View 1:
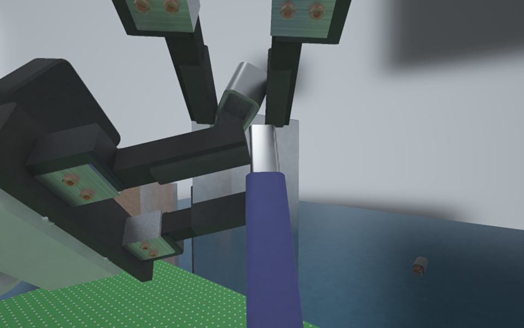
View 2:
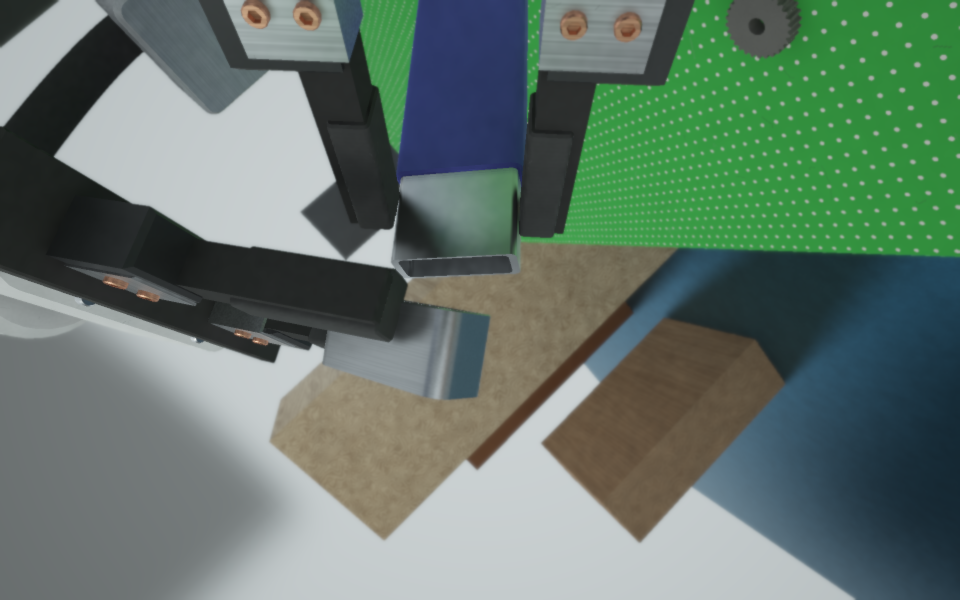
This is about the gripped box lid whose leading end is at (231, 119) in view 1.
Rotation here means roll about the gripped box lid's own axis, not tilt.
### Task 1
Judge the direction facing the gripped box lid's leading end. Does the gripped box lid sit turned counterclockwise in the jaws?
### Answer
No
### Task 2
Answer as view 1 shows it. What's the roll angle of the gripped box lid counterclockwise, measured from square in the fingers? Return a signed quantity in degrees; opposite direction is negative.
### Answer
-21
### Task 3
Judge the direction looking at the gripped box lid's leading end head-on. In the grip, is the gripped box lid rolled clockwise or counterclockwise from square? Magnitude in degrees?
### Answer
Clockwise, 21°
